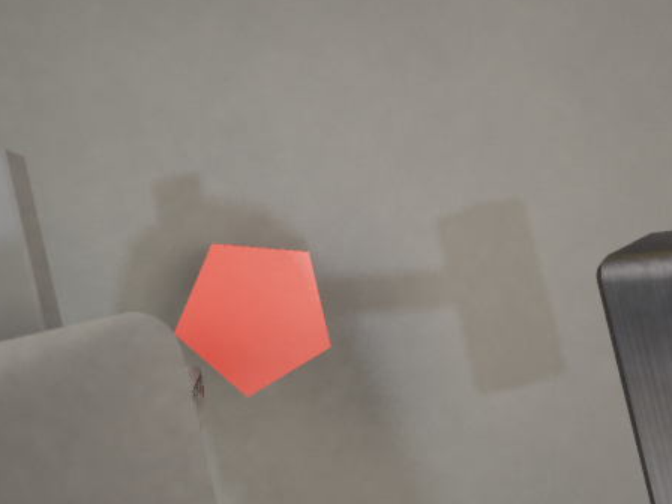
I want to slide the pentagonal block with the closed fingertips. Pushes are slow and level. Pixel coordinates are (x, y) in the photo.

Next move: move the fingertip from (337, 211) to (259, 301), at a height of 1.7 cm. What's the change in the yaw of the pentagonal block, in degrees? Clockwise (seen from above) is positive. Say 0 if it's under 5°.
0
